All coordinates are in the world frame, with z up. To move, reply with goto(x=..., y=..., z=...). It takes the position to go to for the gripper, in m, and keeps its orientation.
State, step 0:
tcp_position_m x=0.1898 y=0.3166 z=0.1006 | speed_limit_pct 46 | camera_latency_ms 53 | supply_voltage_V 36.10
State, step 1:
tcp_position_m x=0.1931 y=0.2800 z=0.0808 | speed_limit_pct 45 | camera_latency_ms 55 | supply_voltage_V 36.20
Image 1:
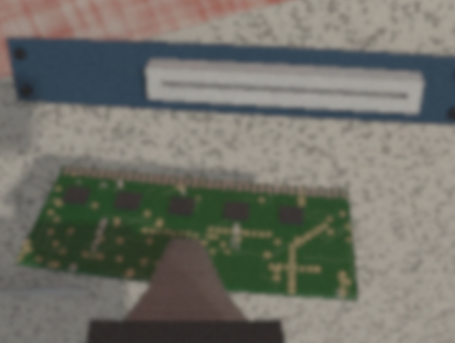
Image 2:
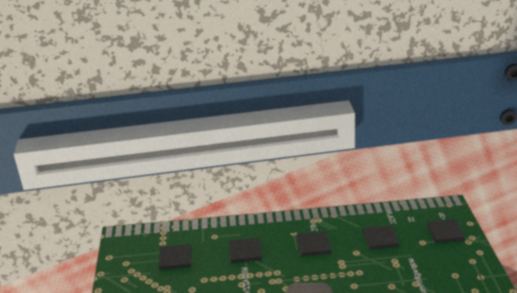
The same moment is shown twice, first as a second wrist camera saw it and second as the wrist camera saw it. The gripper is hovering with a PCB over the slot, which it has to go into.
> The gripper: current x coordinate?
0.1931
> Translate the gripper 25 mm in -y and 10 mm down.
goto(x=0.1931, y=0.2550, z=0.0708)
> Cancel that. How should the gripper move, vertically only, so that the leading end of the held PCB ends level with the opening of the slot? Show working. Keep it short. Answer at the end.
Now at x=0.1931 y=0.2800 z=0.0808
Move by x=0.0000 y=0.0000 z=-0.0401
x: 0.1931 + 0.0000 = 0.1931
y: 0.2800 + 0.0000 = 0.2800
z: 0.0808 - 0.0401 = 0.0407
=> goto(x=0.1931, y=0.2800, z=0.0407)
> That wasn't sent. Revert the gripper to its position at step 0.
goto(x=0.1898, y=0.3166, z=0.1006)
